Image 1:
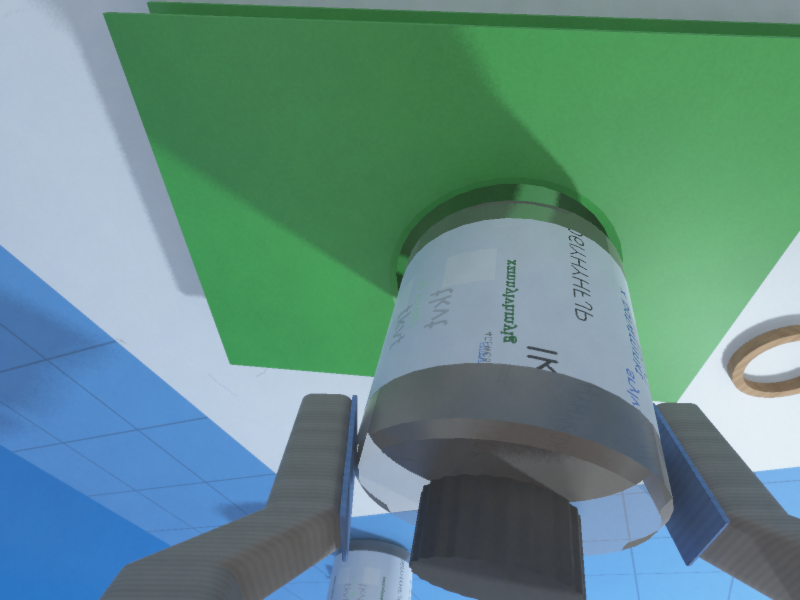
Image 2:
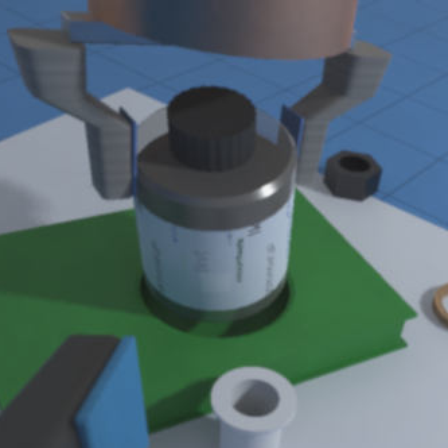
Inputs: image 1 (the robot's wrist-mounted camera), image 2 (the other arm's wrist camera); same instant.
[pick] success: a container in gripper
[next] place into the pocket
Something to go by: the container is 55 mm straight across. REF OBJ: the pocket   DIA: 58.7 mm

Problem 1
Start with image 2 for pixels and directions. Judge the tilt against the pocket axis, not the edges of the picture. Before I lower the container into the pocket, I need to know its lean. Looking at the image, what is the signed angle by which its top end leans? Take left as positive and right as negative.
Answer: 3°
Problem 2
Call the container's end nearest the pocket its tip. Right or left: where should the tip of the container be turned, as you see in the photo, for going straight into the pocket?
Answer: left
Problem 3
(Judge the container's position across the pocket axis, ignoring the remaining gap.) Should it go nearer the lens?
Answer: Yes
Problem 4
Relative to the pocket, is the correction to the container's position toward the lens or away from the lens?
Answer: Toward the lens
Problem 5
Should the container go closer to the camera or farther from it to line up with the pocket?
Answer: Closer
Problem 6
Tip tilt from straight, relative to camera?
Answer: 8° away from the camera.
